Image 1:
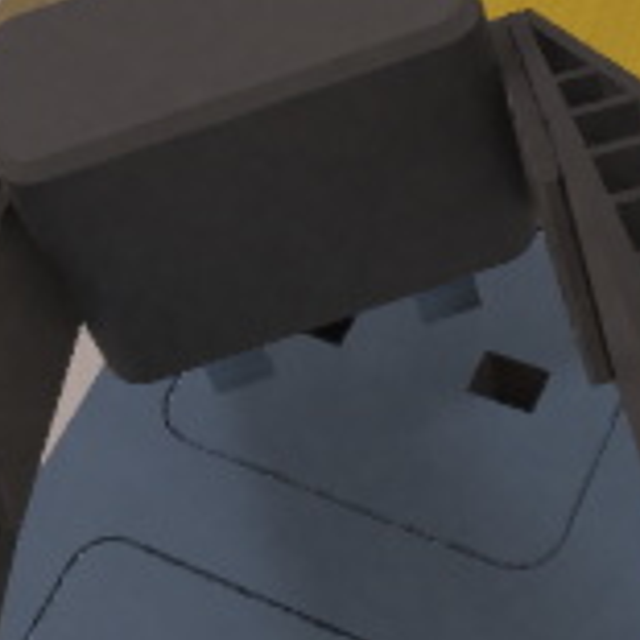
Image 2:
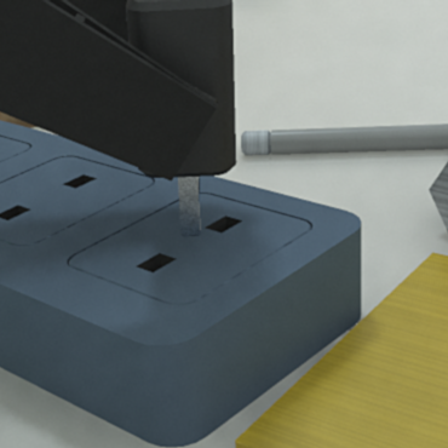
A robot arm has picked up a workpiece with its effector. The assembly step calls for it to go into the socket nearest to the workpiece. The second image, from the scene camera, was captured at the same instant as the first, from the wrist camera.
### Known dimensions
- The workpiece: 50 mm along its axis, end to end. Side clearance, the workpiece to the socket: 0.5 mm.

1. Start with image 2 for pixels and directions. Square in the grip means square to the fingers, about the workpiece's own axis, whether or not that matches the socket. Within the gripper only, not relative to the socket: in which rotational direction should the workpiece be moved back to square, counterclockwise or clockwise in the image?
Clockwise
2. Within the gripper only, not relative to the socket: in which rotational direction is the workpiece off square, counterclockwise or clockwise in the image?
Counterclockwise
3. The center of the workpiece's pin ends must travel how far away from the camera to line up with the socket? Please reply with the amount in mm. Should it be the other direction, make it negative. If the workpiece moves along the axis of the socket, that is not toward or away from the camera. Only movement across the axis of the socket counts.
-6
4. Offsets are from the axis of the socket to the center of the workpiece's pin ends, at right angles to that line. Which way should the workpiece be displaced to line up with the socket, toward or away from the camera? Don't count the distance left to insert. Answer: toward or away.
toward
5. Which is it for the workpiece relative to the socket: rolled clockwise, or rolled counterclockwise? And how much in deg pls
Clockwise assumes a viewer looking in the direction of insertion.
Counterclockwise, 41°
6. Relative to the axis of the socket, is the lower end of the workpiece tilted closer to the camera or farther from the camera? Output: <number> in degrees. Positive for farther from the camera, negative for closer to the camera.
0
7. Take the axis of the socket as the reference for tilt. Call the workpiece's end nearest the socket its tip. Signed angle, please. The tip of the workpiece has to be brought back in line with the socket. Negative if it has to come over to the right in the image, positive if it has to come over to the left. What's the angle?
-2°
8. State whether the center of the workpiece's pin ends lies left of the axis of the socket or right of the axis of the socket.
Right
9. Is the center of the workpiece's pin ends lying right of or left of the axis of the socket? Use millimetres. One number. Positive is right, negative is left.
1
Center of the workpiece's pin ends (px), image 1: (346, 337)
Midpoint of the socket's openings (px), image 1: (412, 348)
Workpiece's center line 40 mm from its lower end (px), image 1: (247, 93)
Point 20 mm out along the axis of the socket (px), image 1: (374, 244)
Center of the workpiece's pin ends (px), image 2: (191, 209)
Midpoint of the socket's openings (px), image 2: (191, 242)
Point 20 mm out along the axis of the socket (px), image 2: (183, 156)
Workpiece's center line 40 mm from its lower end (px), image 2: (182, 26)
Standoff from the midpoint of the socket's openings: 5 mm
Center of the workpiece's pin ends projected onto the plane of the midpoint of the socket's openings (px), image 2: (193, 230)
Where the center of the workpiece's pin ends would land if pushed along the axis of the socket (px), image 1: (357, 363)
